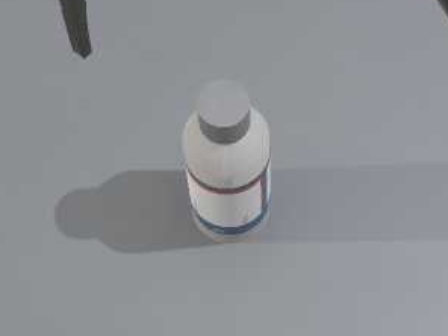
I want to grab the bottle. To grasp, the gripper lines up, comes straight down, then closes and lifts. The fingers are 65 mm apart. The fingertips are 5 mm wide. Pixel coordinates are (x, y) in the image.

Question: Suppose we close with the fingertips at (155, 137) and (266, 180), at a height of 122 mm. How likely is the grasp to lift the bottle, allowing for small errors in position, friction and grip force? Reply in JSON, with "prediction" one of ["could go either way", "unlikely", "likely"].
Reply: {"prediction": "unlikely"}
